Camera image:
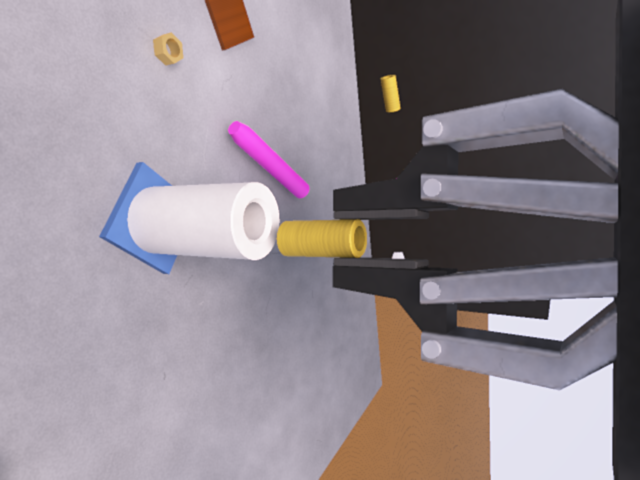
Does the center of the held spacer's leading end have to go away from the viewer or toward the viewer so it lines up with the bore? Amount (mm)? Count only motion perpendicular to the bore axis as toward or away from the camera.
toward, 10.5 mm
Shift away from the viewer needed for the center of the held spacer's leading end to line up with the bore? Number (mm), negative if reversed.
-10.5
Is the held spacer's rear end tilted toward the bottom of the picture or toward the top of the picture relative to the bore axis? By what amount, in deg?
up, 1.6°
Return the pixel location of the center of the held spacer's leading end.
[287, 238]
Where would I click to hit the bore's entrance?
[257, 221]
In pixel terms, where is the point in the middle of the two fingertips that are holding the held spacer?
[341, 238]
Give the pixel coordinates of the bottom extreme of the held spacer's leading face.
[287, 256]
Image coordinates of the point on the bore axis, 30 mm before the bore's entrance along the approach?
[343, 222]
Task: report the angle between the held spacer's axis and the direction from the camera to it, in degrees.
54.8°
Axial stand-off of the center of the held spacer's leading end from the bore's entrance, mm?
4.3 mm
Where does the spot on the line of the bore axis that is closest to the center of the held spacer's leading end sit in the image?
[268, 221]
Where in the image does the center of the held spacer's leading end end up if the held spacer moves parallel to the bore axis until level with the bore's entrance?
[276, 238]
